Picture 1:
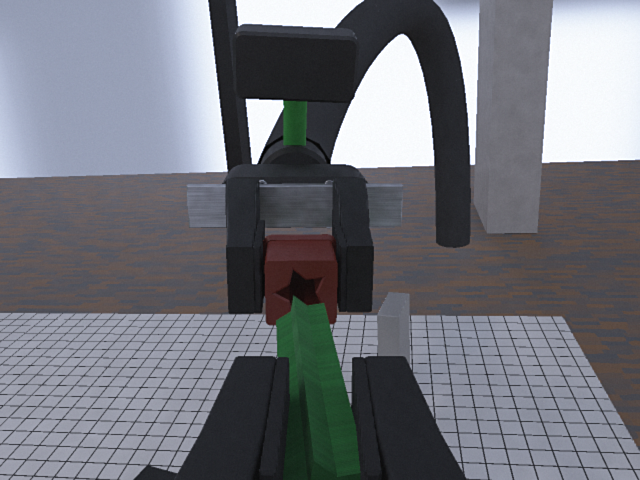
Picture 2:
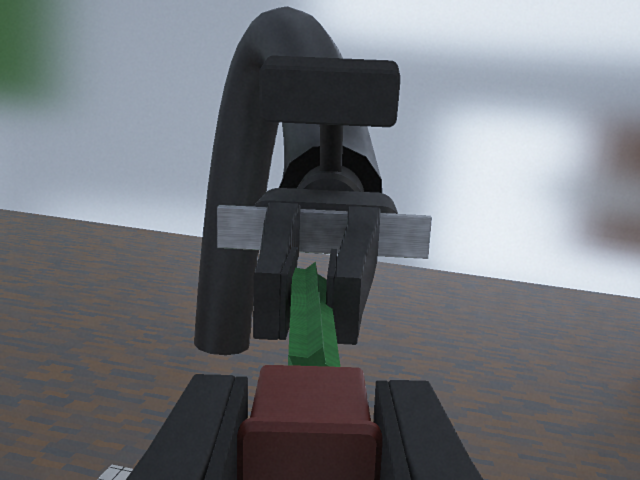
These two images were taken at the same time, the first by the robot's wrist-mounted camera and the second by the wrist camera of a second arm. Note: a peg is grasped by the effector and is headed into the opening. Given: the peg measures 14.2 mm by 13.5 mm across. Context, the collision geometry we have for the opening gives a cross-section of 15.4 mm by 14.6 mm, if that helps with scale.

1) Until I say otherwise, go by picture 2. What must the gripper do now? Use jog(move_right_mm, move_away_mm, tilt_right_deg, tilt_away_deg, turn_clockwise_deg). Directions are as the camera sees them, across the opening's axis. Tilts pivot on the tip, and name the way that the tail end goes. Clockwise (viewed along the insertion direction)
jog(0.0, -0.3, 2, 1, 2)
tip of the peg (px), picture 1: [302, 318]
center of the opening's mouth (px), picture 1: [301, 293]
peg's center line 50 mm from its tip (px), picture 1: [318, 420]
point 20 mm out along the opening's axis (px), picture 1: [302, 319]
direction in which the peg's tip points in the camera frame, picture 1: [-0.09, -0.26, 0.96]
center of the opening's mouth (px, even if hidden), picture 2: [310, 410]
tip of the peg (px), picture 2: [311, 372]
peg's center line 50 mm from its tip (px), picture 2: [309, 300]
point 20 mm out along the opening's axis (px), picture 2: [312, 368]
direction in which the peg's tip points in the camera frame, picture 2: [0.04, 0.25, -0.97]
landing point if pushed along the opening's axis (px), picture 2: [310, 412]
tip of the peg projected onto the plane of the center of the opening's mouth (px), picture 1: [301, 294]
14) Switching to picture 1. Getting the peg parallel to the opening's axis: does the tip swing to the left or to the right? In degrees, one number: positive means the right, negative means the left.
2
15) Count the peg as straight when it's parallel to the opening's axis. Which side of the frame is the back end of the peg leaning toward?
Right
